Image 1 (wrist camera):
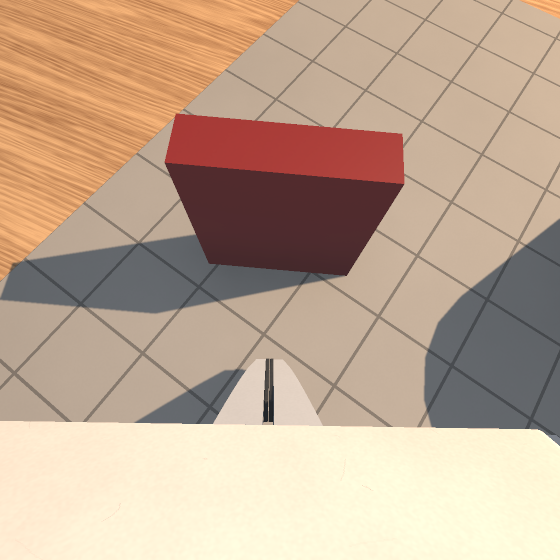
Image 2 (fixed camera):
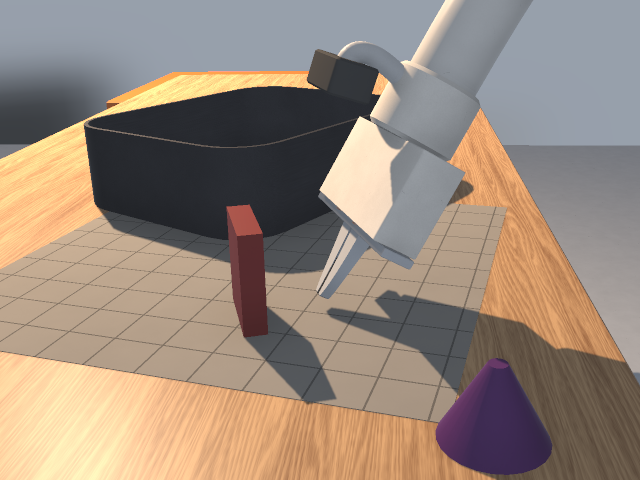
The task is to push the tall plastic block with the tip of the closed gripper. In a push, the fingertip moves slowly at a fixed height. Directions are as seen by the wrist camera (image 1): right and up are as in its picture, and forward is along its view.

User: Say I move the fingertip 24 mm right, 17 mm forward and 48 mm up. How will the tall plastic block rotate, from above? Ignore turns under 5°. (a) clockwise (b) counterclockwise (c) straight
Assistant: b
